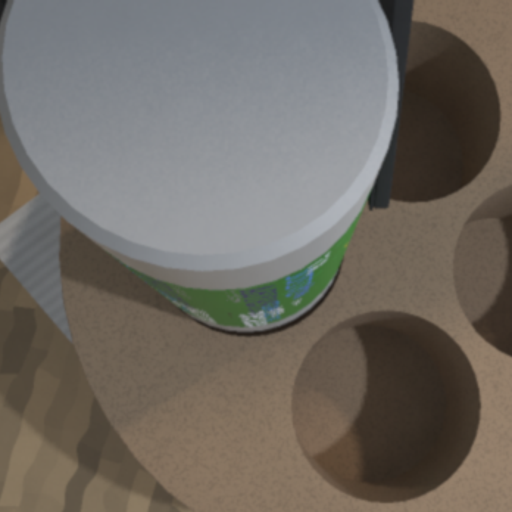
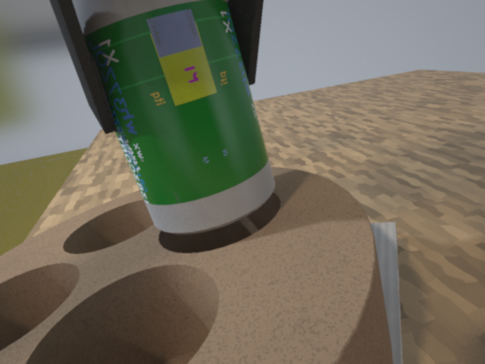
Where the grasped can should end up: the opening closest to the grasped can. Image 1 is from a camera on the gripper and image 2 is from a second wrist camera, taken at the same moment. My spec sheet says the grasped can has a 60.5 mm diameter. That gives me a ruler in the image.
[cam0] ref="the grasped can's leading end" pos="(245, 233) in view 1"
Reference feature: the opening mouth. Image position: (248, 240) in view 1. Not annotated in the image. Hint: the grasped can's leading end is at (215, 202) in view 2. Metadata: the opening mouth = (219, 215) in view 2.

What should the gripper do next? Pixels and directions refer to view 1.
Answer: It's lined up and straight, so guide it straight in.
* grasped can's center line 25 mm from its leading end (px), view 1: (239, 210)
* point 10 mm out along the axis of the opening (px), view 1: (246, 232)
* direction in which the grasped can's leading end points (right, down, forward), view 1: [-0.12, 0.06, 0.99]
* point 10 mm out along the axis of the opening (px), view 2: (213, 197)
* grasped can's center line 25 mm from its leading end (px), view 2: (199, 154)
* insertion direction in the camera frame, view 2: [0.27, 0.90, 0.33]
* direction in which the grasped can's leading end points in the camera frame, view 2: [0.27, 0.90, 0.34]
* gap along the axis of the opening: 8 mm
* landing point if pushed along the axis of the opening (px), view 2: (220, 215)
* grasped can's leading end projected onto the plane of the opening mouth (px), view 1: (247, 239)
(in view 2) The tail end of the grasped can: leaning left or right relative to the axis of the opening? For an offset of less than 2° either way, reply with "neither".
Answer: neither
